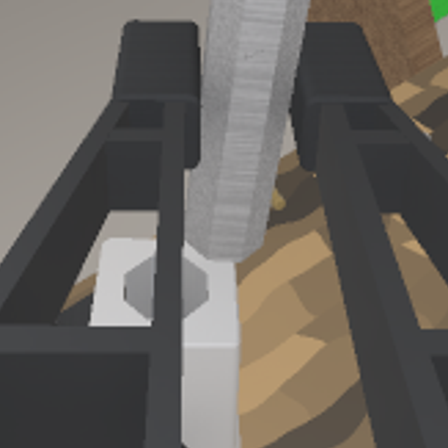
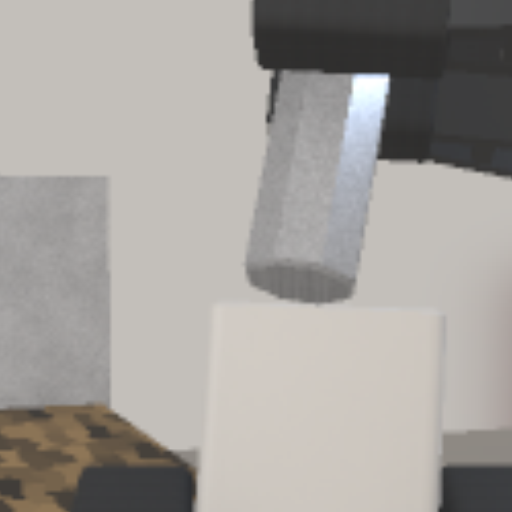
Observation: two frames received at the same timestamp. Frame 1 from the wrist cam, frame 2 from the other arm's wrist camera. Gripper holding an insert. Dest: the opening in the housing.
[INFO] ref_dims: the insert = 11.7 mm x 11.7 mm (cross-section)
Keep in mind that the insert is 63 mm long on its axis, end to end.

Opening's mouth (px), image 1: (166, 286)
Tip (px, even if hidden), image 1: (222, 233)
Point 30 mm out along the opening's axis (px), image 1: (165, 113)
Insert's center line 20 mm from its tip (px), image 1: (238, 129)
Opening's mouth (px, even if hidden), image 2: (328, 331)
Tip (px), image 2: (298, 285)
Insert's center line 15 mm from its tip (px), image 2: (321, 158)
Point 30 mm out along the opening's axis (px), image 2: (344, 46)
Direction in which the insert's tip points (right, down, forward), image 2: [-0.18, 0.96, -0.22]
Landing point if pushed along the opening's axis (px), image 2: (294, 348)
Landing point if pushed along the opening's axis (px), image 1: (221, 268)
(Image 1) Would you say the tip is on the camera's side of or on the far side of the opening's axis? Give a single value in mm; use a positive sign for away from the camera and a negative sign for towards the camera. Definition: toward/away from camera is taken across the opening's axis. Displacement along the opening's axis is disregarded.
4
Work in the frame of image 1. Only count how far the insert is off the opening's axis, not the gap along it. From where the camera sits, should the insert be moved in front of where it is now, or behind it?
in front
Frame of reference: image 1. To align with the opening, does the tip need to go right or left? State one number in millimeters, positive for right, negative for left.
-8
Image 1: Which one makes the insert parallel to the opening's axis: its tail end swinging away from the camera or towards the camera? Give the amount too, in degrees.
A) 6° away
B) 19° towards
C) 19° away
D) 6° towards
A
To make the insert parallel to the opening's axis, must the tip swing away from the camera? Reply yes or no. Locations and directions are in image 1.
No
